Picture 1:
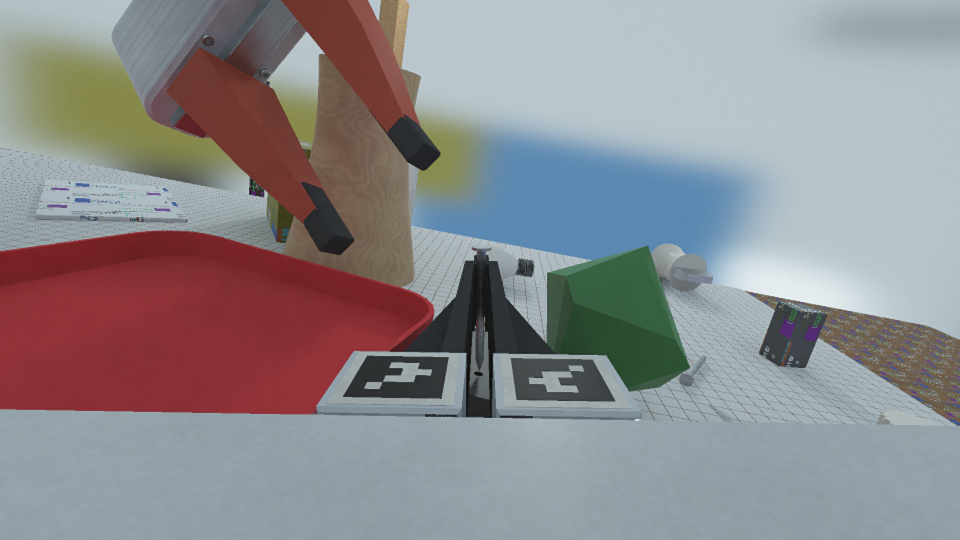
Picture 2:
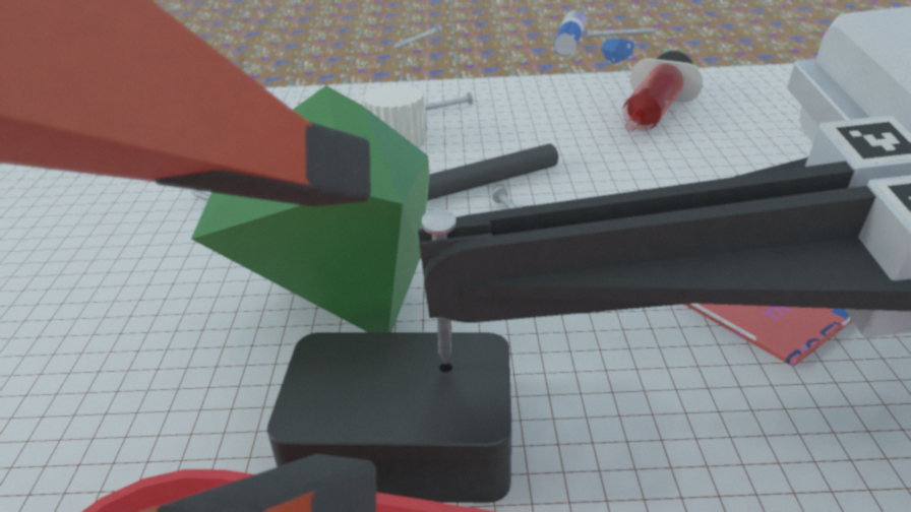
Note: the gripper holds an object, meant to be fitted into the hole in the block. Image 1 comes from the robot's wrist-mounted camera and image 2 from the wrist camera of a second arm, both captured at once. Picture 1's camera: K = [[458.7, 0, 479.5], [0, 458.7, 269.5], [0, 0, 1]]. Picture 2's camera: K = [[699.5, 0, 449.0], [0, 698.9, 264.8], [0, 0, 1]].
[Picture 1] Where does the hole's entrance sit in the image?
[478, 373]
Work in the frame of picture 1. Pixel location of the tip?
[479, 370]
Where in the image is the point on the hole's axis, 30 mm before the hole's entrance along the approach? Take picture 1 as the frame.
[493, 297]
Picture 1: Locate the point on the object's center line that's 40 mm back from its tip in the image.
[481, 264]
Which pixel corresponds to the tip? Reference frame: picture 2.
[445, 363]
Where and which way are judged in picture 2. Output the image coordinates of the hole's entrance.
[445, 367]
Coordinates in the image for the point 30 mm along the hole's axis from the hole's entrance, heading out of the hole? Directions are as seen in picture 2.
[440, 268]
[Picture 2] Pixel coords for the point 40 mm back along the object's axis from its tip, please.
[439, 242]
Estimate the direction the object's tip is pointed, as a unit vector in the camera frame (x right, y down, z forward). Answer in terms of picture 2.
[0.03, 0.72, 0.69]
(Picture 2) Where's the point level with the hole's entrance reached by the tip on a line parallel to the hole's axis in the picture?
[445, 367]
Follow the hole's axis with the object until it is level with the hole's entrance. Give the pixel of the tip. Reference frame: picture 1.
[478, 373]
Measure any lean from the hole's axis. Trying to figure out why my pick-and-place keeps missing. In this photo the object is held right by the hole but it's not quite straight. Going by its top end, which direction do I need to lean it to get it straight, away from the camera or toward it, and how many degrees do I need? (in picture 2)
Away from the camera, 9°
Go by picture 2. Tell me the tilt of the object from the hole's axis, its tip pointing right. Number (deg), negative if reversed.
0
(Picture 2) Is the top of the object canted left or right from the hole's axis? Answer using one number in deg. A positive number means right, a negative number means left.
0
